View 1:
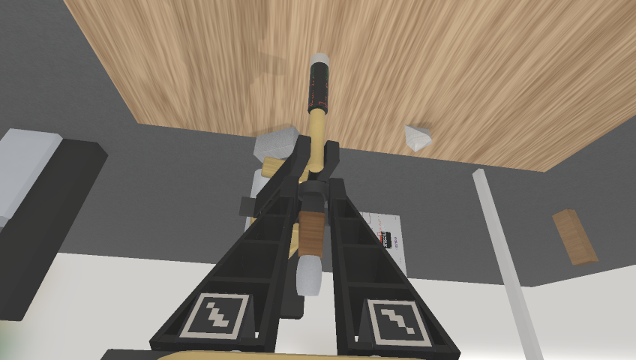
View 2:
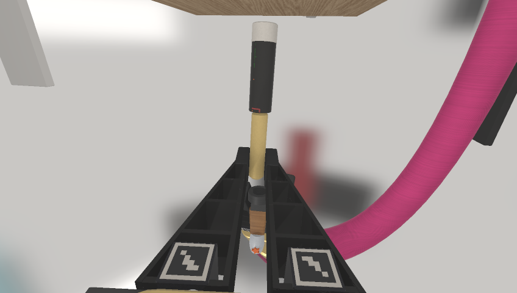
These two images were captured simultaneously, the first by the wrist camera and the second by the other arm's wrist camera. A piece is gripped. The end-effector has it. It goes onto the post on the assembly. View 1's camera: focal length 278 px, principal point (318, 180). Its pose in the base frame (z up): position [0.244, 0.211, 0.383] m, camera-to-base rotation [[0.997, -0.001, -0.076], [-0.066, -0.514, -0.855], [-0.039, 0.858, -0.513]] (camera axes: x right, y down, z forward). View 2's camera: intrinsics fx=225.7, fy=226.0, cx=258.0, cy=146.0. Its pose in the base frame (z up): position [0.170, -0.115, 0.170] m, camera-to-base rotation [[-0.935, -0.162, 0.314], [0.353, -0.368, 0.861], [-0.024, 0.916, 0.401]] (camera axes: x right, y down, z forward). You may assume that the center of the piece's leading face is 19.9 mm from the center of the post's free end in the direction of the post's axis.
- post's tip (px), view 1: (315, 169)
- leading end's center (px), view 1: (313, 186)
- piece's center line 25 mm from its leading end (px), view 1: (311, 222)
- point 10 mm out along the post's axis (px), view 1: (314, 181)
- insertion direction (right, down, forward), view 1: [0.04, -0.91, 0.42]
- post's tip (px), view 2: (256, 177)
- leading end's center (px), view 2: (259, 191)
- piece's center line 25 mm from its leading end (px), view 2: (258, 214)
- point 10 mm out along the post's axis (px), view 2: (255, 188)
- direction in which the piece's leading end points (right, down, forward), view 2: [0.04, -0.94, -0.34]
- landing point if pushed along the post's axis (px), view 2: (260, 171)
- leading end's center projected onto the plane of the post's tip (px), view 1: (314, 161)

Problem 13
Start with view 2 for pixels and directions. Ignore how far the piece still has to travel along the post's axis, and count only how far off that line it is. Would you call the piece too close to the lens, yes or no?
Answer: No

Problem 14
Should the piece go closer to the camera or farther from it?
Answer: Closer

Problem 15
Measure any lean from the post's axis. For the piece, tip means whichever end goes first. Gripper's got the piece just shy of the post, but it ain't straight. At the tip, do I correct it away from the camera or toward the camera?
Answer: Away

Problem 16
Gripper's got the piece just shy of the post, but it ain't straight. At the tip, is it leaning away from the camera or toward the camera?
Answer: Toward

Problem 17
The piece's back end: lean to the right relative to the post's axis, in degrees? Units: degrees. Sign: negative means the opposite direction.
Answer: 1
